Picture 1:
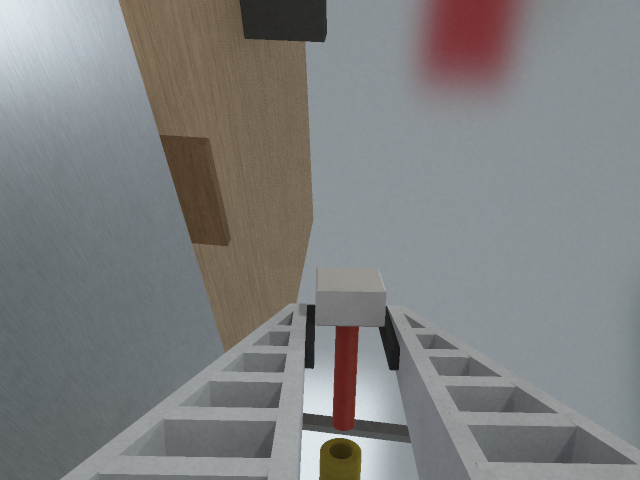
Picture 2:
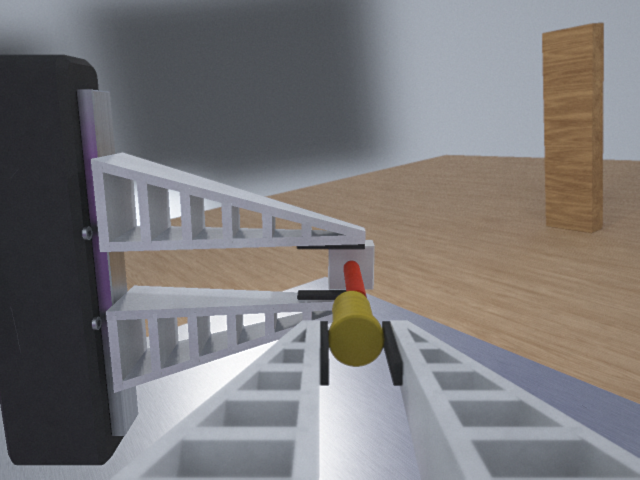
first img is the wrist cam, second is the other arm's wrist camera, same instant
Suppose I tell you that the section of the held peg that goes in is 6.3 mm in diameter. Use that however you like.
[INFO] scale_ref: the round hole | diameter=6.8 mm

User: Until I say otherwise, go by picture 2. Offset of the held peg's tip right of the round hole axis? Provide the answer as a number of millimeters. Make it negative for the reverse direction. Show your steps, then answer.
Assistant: Tip at (357, 299), round hole at (351, 308)
Gap along the axis ≈ 6.9 mm
Pushed straight in, it lands at (358, 307)
Its miss has a component of 7.7 px right
Scale that way ≈ 3.24 px/mm
Offset = 7.7 / 3.24 = 2.4 mm
Final answer: 2.4

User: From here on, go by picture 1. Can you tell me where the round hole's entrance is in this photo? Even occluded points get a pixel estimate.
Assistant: (340, 450)

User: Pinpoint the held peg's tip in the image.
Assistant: (343, 424)

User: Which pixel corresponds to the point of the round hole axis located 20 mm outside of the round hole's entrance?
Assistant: (343, 387)

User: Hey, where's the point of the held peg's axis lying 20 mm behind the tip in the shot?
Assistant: (345, 361)

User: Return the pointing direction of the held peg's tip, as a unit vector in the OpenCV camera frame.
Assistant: [-0.02, 0.97, 0.26]

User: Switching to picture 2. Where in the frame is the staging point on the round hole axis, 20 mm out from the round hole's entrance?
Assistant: (348, 287)

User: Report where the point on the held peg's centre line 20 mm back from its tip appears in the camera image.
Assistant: (353, 279)

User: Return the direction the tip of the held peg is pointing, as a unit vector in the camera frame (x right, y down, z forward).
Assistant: [0.00, 0.23, -0.97]

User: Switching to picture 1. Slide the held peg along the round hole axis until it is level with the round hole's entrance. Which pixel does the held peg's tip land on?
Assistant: (342, 445)
